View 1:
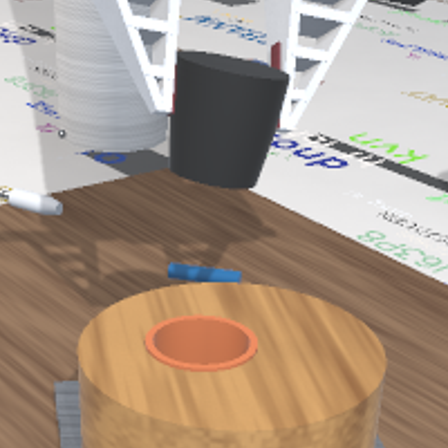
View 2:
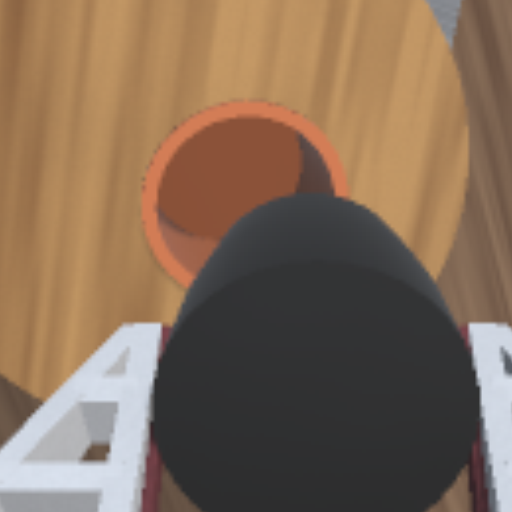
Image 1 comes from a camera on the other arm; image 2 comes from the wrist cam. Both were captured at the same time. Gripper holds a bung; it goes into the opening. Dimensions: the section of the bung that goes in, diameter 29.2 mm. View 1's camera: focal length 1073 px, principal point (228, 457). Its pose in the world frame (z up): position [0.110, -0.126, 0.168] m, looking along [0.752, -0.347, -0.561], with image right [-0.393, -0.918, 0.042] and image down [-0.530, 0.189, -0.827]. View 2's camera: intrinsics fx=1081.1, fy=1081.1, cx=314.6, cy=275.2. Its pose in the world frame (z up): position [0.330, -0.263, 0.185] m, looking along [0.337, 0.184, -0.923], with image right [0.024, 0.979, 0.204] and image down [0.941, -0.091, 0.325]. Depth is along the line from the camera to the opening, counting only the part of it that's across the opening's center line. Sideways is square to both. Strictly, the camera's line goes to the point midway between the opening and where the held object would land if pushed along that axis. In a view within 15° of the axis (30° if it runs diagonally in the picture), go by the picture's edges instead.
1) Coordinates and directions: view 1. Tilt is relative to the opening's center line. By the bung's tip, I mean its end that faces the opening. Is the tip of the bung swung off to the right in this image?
No.
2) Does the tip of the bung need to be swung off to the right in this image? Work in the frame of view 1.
Yes.
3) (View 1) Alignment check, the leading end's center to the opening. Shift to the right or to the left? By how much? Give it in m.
0.0016 m left
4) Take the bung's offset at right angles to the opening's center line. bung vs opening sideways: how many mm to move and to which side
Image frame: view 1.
1.6 mm, left
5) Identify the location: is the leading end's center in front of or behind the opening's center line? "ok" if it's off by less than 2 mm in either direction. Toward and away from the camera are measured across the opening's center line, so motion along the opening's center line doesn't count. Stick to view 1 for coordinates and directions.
In front
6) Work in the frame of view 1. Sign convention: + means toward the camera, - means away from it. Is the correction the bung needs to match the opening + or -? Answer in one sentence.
The correction is -.
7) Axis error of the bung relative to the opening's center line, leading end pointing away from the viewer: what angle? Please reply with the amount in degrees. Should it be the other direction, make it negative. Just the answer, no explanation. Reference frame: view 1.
-6
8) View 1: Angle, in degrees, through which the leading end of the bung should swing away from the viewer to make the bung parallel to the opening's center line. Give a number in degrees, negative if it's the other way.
6
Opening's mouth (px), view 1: (201, 340)
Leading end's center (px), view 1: (212, 175)
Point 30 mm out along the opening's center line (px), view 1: (204, 249)
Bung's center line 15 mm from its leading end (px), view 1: (222, 120)
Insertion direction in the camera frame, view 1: [-0.04, 0.83, 0.56]
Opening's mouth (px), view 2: (247, 205)
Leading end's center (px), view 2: (310, 291)
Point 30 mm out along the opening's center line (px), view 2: (278, 262)
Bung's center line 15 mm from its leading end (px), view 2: (313, 346)
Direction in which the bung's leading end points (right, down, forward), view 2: [-0.02, -0.38, 0.93]
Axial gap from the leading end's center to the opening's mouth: 0.0534 m
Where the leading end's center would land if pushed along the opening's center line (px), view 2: (245, 181)
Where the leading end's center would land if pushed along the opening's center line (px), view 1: (206, 346)
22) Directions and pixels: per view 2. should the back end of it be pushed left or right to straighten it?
right
